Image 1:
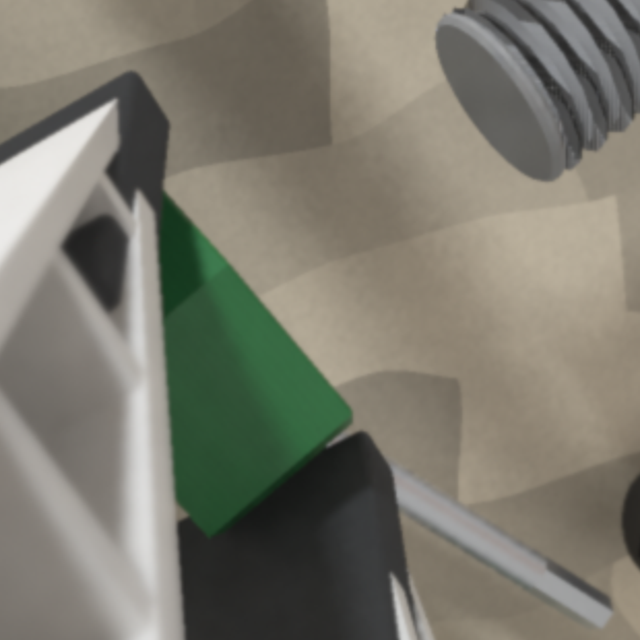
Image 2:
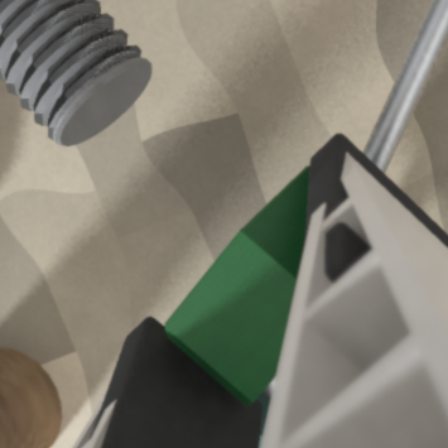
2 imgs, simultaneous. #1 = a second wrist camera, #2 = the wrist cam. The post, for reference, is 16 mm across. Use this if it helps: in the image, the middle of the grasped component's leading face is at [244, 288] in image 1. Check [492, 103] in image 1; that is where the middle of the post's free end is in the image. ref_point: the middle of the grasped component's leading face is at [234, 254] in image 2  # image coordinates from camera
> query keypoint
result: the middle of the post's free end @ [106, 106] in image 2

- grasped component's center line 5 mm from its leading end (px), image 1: [194, 331]
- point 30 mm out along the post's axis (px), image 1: [180, 329]
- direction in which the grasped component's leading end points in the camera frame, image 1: [0.76, -0.65, 0.00]
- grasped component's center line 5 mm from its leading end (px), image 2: [265, 280]
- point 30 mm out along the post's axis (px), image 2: [267, 287]
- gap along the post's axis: 24.3 mm
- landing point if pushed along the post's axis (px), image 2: [103, 106]
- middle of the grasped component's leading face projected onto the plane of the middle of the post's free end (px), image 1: [497, 105]
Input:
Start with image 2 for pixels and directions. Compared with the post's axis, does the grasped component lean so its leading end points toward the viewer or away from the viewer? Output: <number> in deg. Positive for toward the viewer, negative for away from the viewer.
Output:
1
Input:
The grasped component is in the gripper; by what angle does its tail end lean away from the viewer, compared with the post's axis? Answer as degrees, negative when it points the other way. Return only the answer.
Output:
1
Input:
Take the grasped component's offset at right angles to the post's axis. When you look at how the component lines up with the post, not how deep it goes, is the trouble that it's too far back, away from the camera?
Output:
No
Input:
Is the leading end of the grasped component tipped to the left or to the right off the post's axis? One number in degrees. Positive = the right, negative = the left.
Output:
-8
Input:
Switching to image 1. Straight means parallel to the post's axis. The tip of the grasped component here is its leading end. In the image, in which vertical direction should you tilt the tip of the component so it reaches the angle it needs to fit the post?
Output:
Down
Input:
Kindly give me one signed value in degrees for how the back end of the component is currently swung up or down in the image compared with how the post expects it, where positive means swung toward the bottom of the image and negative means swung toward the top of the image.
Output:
+5°
